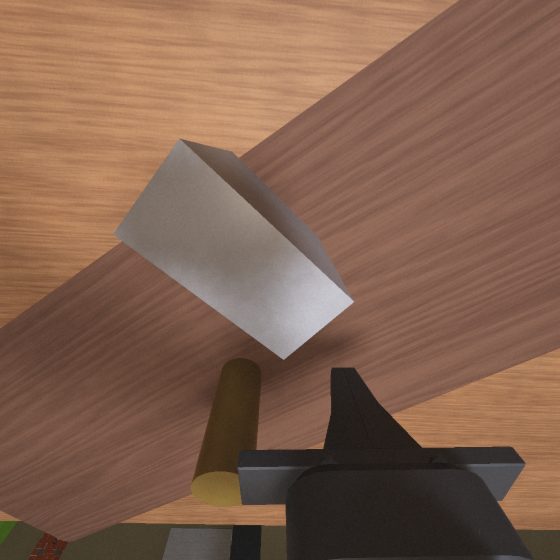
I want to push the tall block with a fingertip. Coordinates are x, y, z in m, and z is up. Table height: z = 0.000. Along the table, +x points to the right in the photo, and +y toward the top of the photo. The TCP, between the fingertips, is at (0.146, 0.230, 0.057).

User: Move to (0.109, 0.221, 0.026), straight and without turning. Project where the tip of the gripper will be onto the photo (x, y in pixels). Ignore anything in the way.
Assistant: (269, 345)

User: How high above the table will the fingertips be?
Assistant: 0.026 m

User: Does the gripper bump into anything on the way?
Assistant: No.

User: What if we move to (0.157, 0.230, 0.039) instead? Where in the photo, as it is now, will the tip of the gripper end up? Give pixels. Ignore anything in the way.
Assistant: (354, 346)

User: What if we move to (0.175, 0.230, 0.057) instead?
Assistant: (399, 370)

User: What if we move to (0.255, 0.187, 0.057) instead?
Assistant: (522, 425)

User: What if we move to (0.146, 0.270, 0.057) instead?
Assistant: (351, 300)

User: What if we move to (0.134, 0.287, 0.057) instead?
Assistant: (327, 265)

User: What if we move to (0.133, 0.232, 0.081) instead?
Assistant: (326, 409)
